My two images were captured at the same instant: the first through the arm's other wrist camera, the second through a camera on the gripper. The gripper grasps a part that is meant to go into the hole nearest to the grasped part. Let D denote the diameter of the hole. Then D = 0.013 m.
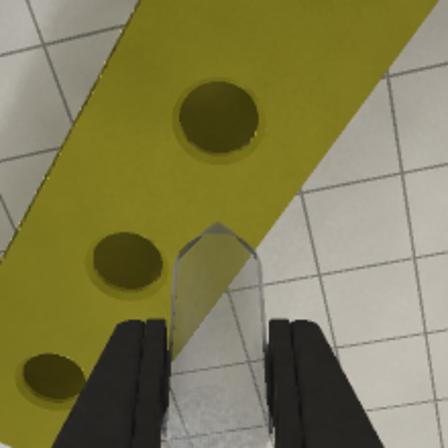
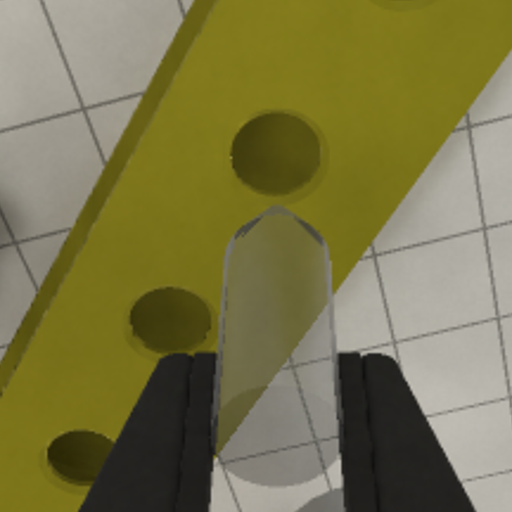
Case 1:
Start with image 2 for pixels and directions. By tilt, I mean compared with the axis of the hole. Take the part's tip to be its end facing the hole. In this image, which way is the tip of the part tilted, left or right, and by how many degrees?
Right, 3 degrees
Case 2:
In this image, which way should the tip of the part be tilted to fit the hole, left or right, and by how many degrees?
Left, 3 degrees
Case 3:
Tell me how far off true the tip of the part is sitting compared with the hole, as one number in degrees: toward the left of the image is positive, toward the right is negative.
-3°
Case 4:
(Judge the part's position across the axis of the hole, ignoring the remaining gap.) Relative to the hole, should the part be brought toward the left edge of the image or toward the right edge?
It should be brought toward the right edge.
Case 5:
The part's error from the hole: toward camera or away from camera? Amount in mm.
Toward camera, 5 mm.
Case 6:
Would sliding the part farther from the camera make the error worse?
No
